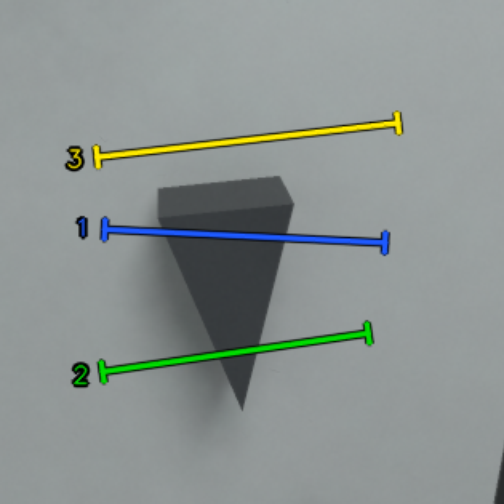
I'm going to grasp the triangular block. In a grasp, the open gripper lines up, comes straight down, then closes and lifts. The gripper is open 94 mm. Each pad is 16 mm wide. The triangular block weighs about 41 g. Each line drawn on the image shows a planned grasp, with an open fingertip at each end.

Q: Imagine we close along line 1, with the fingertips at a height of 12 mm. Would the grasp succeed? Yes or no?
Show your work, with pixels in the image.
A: Open fingertips: (104, 229) and (385, 242)
Way in: clear.
The fingers overlap it by 18 mm from their tips.
Width at the pads: 36 mm
Once gripped, the pads press on it about 15° from head-on.
Weight: about 41 g
Center of mass: (227, 263), 10 mm horizontally from the middle of where it's gripped
The pads can hold that.
Answer: Yes
